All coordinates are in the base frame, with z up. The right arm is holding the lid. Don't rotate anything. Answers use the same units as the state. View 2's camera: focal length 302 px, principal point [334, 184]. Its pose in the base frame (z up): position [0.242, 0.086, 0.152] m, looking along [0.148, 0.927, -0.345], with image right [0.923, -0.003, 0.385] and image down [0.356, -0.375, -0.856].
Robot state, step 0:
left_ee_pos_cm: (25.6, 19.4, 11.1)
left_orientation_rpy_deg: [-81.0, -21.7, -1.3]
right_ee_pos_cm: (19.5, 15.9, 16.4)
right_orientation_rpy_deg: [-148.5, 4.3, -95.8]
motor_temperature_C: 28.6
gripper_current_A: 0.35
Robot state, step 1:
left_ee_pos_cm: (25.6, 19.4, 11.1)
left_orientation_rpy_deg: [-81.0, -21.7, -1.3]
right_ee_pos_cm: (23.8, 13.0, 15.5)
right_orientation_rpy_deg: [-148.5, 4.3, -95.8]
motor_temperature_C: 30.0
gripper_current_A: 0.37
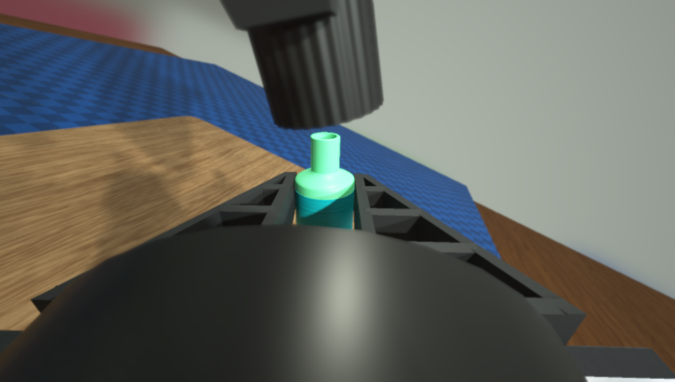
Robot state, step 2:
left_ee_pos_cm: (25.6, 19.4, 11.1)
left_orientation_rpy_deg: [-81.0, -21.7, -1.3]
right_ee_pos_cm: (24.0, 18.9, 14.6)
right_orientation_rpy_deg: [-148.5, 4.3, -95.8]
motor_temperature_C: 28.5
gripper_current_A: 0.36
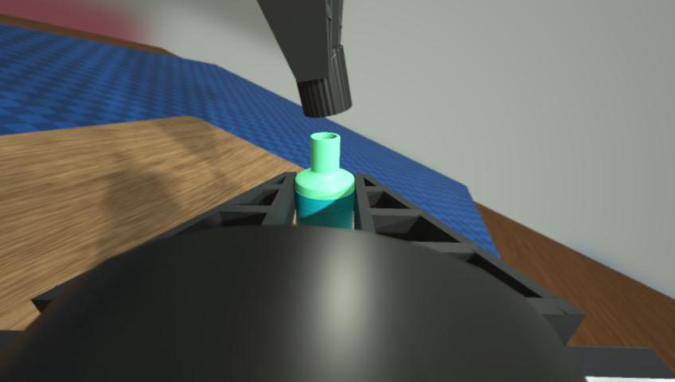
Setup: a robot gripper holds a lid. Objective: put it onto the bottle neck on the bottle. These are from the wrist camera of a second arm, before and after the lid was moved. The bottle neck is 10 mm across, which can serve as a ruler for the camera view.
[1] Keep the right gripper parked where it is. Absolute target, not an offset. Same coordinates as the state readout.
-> (24.0, 18.9, 14.6)
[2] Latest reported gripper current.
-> 0.36 A
